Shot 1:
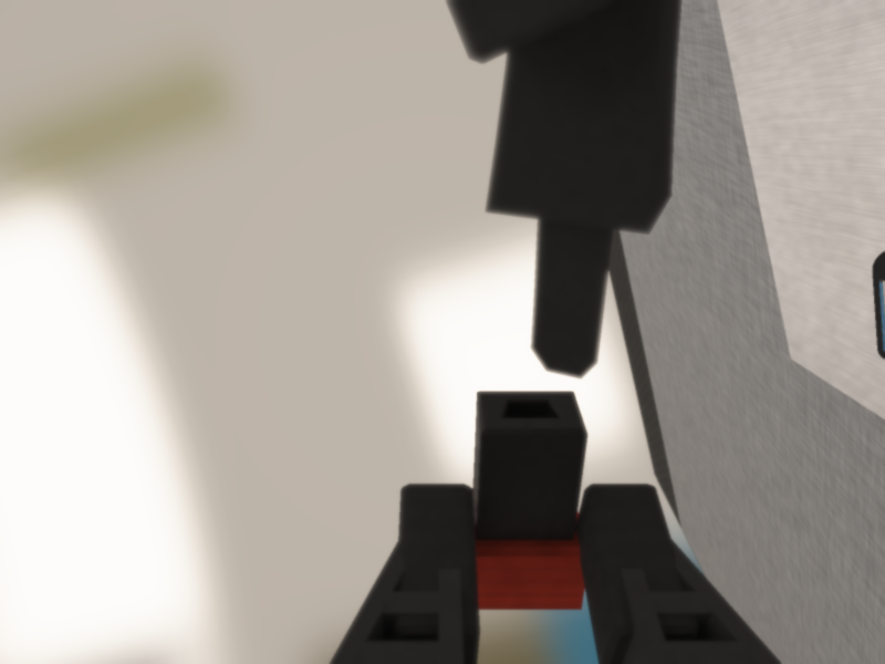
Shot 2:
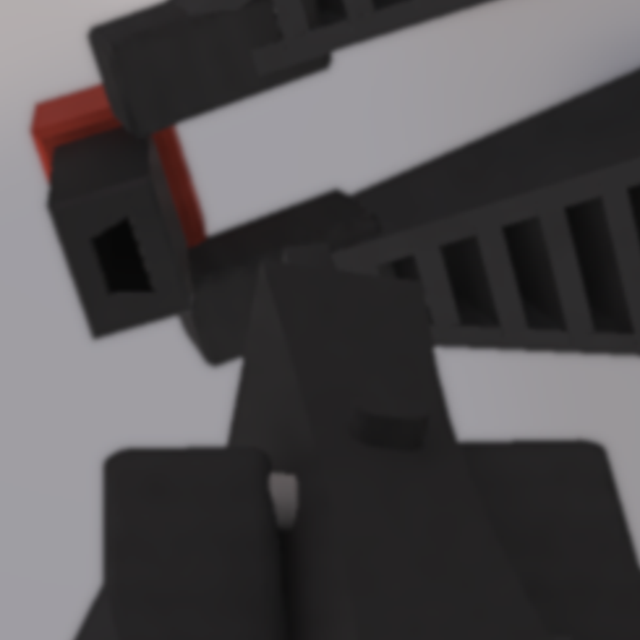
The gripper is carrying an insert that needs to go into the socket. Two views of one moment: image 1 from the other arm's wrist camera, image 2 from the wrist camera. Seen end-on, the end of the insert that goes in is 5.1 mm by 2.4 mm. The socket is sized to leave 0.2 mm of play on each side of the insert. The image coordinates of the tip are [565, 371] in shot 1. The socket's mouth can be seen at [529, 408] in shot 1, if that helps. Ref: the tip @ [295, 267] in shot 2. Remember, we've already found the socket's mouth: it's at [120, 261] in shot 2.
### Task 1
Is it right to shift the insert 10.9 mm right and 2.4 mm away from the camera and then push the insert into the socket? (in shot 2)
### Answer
Not yet. That move goes the wrong way. Turn the insert 26° counterclockwise, as seen from its back end. Move the insert 10.9 mm left and 2.4 mm away from the camera. Then slide it straight in.
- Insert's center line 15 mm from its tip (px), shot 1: [583, 179]
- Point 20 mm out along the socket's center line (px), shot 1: [545, 216]
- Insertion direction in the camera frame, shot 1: [0.00, 0.87, 0.48]
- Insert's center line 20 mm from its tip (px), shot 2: [339, 424]
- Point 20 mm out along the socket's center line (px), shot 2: [121, 390]
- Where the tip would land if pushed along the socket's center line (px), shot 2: [277, 205]
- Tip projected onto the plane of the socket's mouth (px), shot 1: [553, 484]
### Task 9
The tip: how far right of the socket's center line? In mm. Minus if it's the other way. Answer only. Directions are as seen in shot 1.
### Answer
2.8
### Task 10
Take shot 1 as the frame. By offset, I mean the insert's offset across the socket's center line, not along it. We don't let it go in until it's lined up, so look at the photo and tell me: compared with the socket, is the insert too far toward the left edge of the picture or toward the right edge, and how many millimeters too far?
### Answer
Toward the right edge, 2.8 mm
